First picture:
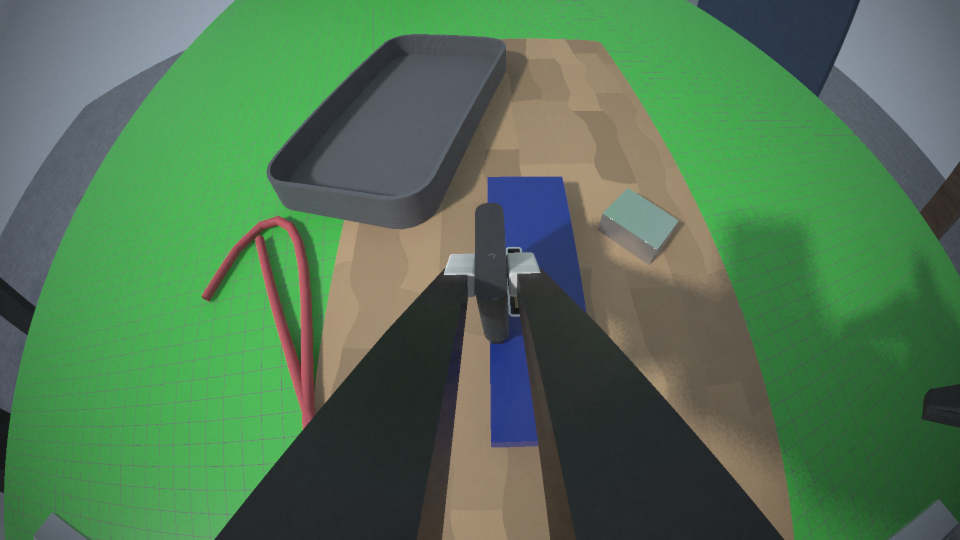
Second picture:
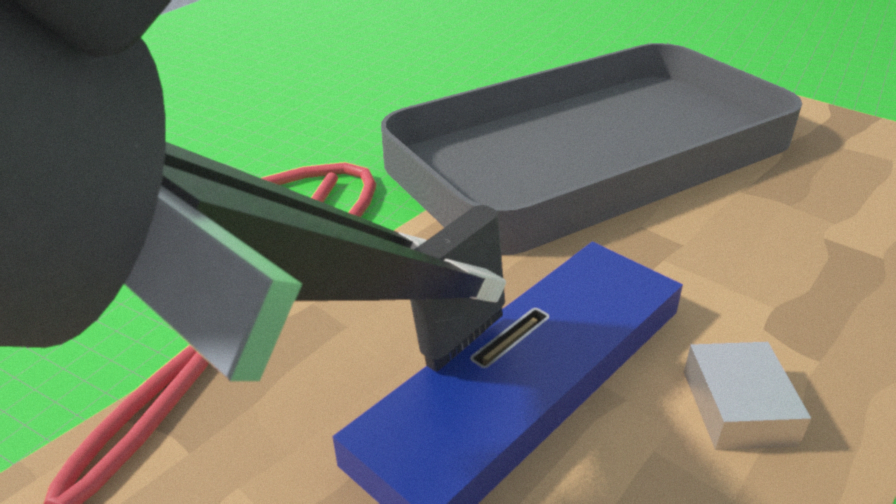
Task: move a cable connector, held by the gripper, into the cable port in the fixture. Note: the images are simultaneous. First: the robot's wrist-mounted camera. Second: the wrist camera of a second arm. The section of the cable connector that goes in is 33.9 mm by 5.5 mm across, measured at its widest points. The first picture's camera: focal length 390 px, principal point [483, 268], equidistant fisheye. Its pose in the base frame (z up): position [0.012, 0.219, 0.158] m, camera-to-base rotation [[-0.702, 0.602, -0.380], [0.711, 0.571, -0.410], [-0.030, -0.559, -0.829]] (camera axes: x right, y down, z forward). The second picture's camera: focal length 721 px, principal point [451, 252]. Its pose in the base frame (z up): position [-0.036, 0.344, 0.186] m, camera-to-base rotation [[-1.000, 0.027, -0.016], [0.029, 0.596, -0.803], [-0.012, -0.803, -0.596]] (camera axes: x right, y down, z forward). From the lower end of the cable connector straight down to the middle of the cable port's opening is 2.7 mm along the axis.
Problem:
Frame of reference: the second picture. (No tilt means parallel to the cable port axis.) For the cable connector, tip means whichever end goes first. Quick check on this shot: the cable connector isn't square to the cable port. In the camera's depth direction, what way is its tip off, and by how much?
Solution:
Away from the camera, 2°

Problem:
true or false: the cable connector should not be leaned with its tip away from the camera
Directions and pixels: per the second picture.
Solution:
true

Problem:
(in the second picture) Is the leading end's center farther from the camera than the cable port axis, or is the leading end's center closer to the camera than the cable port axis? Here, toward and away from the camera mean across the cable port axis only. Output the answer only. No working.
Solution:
Closer

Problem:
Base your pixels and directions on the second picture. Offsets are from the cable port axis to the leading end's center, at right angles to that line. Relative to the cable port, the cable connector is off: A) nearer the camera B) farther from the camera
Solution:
A

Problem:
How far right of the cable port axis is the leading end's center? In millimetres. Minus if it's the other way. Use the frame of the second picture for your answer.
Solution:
-15.5

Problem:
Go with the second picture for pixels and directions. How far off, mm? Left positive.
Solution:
15.5 mm
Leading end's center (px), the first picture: [496, 305]
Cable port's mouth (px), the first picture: [515, 279]
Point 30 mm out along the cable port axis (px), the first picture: [518, 236]
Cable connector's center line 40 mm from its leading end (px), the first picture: [490, 255]
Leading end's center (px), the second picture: [465, 339]
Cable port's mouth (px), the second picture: [511, 336]
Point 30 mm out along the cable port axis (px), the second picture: [514, 267]
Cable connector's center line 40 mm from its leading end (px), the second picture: [453, 246]
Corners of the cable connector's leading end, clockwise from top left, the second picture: [424, 365], [492, 308], [504, 315], [436, 373]
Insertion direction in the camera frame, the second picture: [0.01, 0.80, 0.60]
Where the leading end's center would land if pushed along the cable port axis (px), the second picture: [465, 345]
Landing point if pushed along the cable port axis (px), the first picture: [496, 308]

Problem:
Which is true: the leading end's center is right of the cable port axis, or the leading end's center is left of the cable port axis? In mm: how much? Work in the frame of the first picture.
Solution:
Left, 7.6 mm

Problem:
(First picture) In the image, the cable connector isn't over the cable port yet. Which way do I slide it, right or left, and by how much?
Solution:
Right, 7.6 mm
